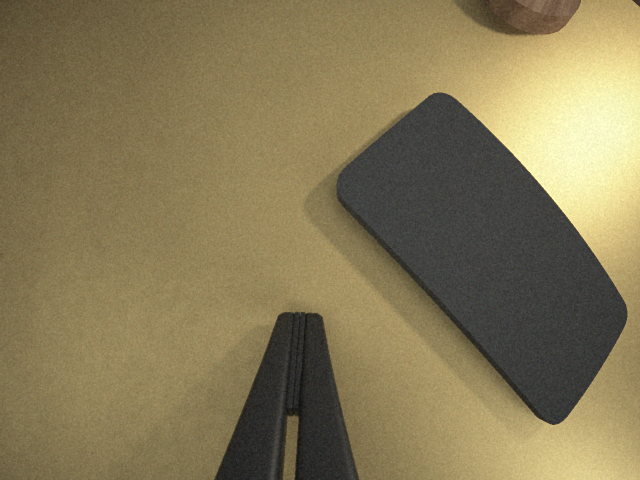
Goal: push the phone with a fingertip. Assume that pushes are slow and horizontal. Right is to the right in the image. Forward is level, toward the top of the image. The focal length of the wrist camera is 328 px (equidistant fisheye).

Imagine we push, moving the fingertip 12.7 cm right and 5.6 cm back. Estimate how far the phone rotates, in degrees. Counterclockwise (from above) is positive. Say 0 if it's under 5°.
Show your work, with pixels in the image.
The push goes from (300, 317) to (568, 413).
In the image, it goes mostly right.
The center of mass is at (511, 260).
The push's line passes below the center of mass.
Pushing right, below the center of mass, turns it counterclockwise.
Answer: 7
